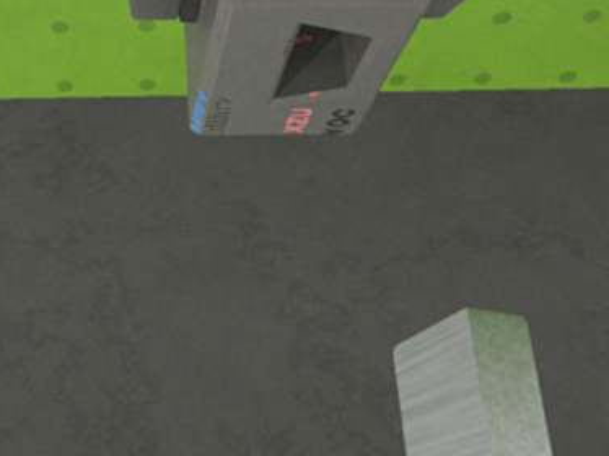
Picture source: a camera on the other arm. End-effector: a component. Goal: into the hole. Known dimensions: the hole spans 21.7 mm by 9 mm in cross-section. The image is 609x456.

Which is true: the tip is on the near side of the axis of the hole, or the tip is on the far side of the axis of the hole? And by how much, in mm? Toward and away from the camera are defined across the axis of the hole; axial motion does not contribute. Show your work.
Tip at x=461, y=328, hole at x=323, y=69
Gap along the axis ≈ 29.1 mm
Pushed straight in, it lands at x=425, y=102
Its miss has a component of 45.5 px to the far side
Scale that way ≈ 3.22 px/mm
Offset = 45.5 / 3.22 = 14.1 mm
So: Far side, 14.1 mm

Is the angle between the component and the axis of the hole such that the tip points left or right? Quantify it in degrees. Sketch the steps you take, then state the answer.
Tip at x=461, y=328
10 mm back along its center line: x=476, y=417
If it were straight, that would be at x=476, y=417
The difference has a component of 0.0 px left
At about 9.27 px/mm, that's 0.0 / 9.27 = 0.0 mm
Its tail end leans asin(0.0 / 10) = 0° that way
So: 0°

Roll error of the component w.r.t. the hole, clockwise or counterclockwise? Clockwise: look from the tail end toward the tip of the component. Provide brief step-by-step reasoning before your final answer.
Across its tip, its midline runs from x=428, y=328 to x=494, y=329
Matched to the hole, that would run from x=427, y=329 to x=496, y=328
So it's rolled about 7° clockwise
So: Clockwise
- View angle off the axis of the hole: 65°
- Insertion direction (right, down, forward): [-0.01, -0.89, 0.45]
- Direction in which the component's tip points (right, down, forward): [-0.01, -0.89, 0.45]
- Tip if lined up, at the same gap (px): x=352, y=309
